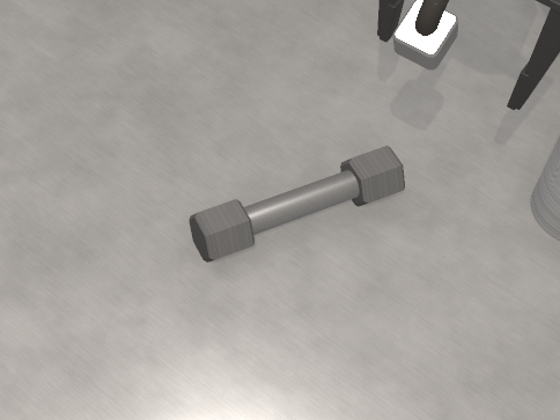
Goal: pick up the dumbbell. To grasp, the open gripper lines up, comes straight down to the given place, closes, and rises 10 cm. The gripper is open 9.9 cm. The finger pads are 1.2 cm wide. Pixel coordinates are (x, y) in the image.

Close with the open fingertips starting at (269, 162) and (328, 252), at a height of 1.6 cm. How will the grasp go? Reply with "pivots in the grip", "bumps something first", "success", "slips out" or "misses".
success
